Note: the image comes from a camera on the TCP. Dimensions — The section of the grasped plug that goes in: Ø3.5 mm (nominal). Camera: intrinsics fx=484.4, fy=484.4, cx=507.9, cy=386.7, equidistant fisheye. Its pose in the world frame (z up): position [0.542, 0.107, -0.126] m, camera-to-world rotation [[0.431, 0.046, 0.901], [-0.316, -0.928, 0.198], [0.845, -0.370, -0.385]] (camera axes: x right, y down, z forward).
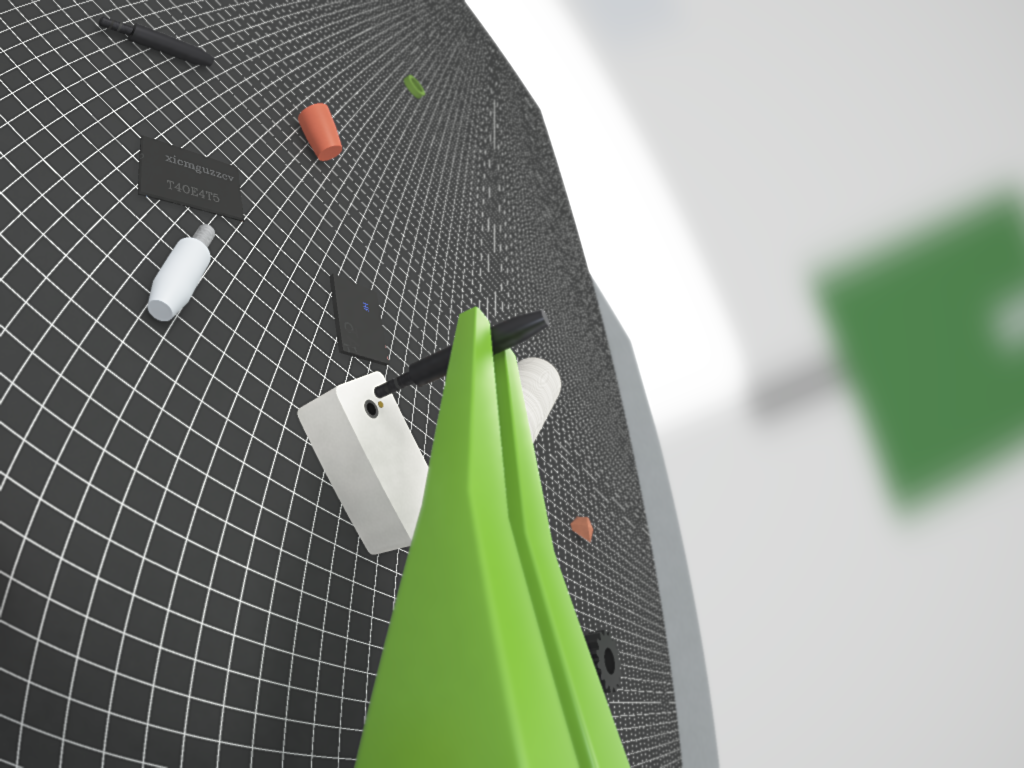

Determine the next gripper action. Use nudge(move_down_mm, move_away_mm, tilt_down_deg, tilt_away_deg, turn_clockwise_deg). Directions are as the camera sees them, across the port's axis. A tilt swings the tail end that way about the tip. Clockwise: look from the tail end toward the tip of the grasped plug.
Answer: nudge(3.2, 0.9, -2, -3, 0)

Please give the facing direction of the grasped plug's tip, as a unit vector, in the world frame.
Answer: [-0.06, 0.02, -1.00]

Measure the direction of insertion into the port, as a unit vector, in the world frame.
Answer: [0.00, 0.00, -1.00]

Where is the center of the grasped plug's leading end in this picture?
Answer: (376, 393)

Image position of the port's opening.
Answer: (371, 409)

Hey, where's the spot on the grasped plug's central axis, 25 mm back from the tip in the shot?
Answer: (451, 359)

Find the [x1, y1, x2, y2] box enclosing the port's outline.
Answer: [366, 402, 376, 415]

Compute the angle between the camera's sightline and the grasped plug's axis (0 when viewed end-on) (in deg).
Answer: 56

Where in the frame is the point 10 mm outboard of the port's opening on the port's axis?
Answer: (396, 396)

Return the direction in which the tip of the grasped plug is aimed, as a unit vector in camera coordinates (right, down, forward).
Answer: [-0.87, 0.35, 0.33]

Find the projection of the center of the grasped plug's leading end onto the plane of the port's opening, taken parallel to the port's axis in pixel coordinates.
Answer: (364, 399)

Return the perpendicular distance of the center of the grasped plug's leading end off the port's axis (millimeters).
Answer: 3.3
